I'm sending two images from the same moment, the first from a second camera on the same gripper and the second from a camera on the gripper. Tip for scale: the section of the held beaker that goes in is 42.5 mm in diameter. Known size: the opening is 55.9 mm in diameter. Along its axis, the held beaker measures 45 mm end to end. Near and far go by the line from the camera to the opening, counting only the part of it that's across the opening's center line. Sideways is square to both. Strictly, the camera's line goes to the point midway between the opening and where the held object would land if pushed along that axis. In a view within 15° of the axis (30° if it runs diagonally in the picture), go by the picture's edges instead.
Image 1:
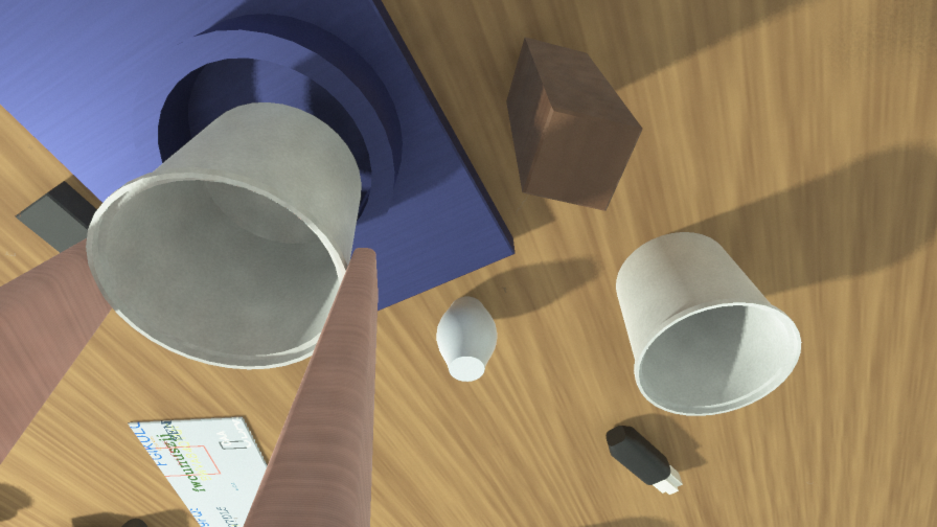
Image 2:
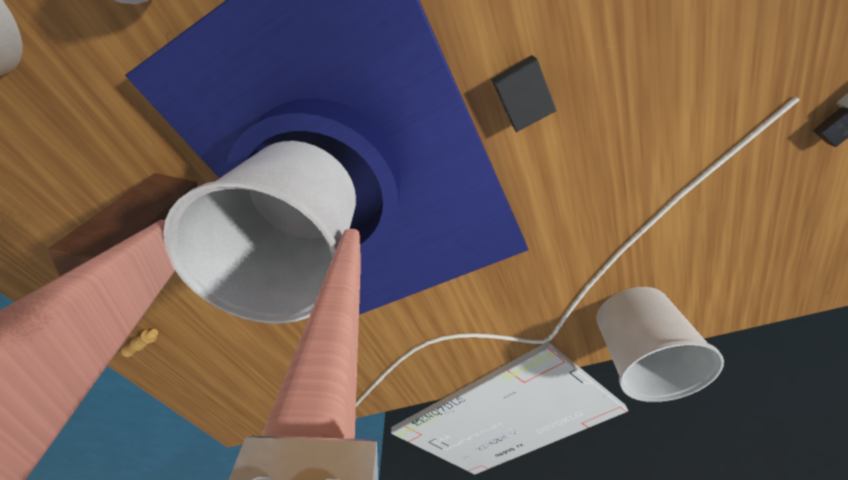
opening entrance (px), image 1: (267,166)
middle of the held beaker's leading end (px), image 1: (281,179)
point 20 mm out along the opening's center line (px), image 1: (240,202)
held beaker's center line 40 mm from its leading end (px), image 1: (231,270)
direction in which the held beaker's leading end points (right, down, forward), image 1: [-0.02, -0.60, 0.80]
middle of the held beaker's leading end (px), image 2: (301,194)
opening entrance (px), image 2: (313,199)
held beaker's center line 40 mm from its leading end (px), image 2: (261,252)
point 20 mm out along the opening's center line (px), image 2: (299,226)
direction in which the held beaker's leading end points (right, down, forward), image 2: [0.03, -0.55, 0.84]
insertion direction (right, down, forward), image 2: [0.00, -0.58, 0.82]
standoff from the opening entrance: 2 mm
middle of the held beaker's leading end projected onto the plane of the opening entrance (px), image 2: (302,192)
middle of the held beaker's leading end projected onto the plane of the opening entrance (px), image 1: (283,177)
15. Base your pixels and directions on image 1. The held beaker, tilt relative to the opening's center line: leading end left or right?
left
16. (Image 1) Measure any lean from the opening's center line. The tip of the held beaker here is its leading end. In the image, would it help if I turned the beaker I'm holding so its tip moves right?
Yes
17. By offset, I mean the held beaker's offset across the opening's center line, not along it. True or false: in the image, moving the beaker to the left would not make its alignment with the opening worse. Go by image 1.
True
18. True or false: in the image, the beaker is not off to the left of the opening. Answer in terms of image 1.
True
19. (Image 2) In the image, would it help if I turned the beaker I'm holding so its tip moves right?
No
